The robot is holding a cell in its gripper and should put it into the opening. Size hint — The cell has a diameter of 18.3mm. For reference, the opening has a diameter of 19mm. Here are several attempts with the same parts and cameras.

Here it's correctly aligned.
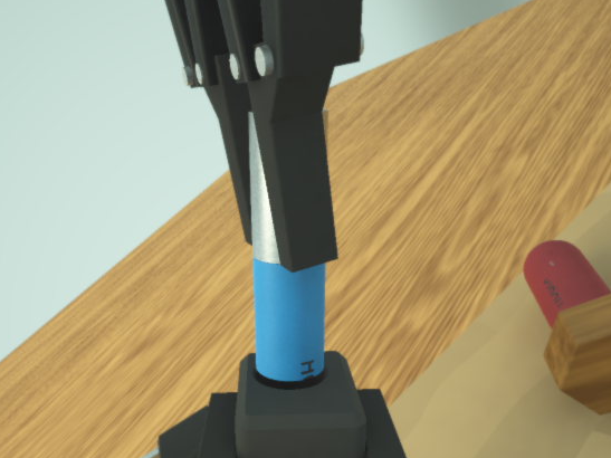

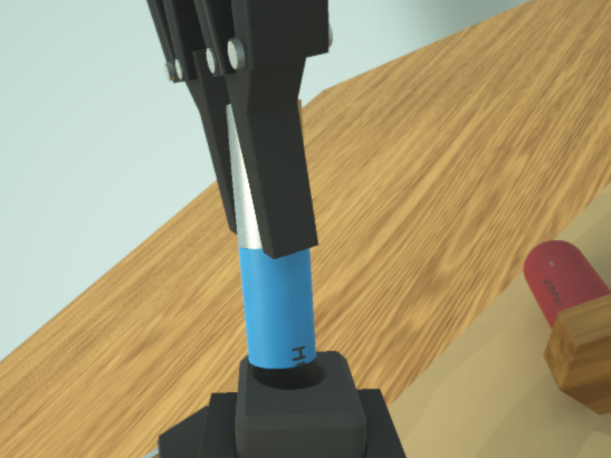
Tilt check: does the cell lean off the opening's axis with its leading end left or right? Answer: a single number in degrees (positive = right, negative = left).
3
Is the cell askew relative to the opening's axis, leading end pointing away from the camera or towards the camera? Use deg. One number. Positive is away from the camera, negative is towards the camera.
-6
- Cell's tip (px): (282, 358)
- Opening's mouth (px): (290, 371)
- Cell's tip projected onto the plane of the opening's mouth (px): (282, 370)
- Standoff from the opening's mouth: 4 mm
